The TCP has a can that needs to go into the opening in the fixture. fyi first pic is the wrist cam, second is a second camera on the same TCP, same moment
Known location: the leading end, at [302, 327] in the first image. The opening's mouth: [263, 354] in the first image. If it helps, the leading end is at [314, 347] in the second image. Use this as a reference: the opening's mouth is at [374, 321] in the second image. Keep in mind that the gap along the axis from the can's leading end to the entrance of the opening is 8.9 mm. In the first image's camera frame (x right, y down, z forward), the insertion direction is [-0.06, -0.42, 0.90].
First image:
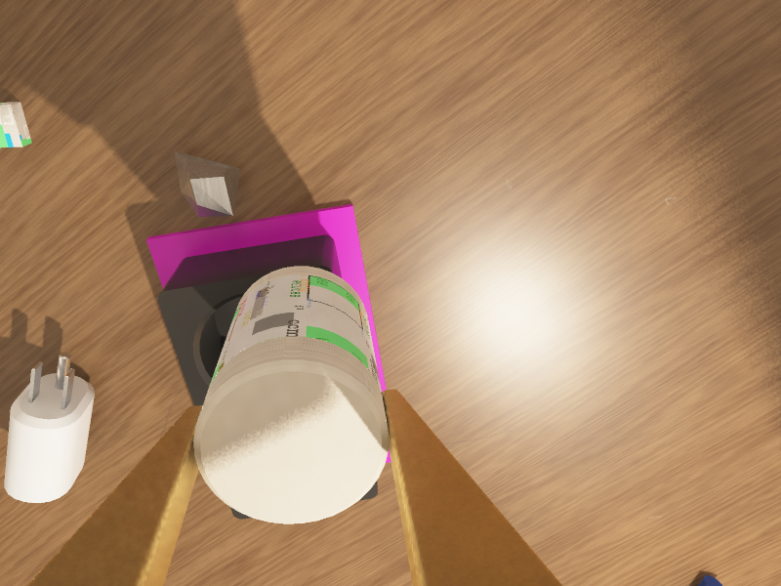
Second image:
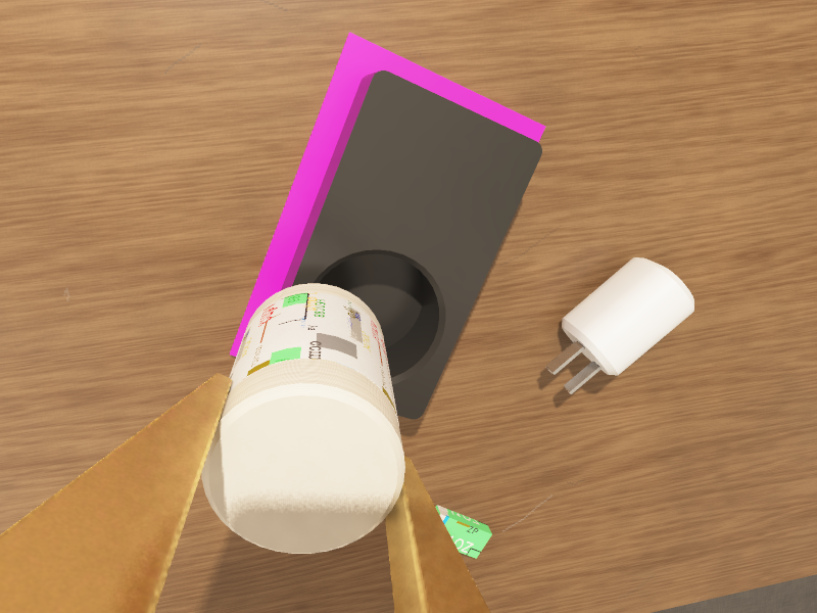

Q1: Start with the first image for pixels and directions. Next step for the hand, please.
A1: Tilt the can's rear end 5° further from the camera, pivoting on its leading end. Shift the can 11.9 mm to the left and 19.4 mm further from the camera. Then slide it straight in.
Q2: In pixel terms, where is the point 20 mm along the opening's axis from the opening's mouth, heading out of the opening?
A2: [256, 383]
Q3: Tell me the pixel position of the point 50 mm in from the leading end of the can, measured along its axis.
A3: [296, 397]
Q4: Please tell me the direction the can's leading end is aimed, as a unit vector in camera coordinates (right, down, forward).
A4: [-0.11, -0.35, 0.93]
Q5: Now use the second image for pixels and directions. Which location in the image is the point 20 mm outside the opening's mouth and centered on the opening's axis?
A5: [382, 340]
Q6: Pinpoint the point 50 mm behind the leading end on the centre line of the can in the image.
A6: [309, 421]
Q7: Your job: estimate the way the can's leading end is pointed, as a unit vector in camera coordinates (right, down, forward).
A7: [-0.11, -0.35, 0.93]
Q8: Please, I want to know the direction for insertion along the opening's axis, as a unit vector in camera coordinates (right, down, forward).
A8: [-0.18, -0.30, 0.93]
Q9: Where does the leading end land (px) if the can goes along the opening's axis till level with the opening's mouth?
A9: [313, 338]
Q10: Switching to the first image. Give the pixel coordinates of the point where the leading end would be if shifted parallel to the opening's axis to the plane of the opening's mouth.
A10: [303, 316]
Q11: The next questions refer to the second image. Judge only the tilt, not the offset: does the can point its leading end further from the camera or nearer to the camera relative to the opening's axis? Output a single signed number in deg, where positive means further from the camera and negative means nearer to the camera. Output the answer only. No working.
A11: -2
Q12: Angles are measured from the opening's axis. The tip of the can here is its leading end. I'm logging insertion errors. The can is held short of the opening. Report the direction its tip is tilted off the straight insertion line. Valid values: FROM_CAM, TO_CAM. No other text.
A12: TO_CAM
